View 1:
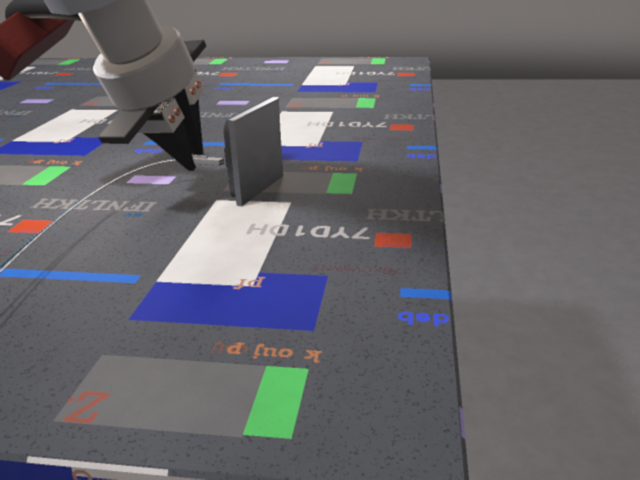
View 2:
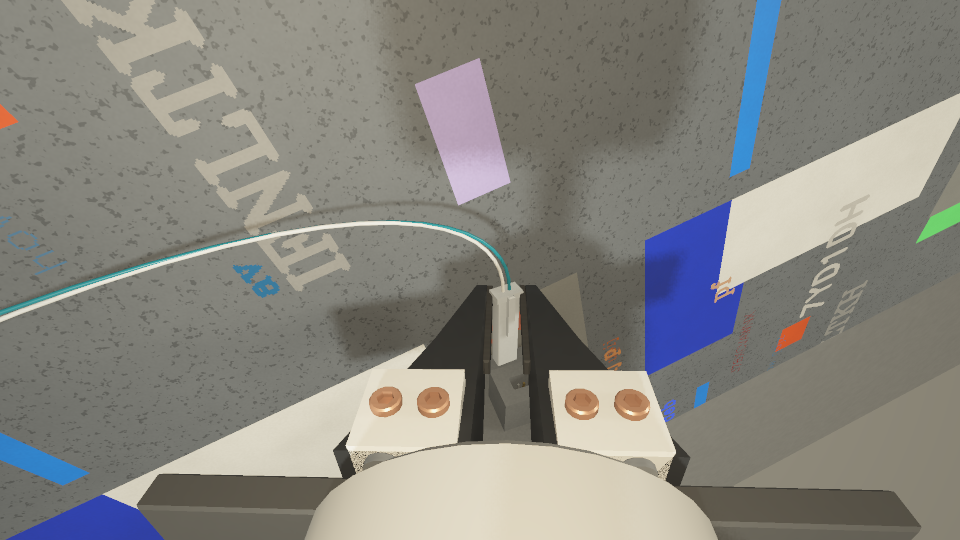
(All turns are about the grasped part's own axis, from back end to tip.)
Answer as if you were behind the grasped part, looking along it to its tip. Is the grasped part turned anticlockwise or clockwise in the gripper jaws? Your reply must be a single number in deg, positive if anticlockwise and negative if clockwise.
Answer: 28.7

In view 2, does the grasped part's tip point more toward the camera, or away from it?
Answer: away
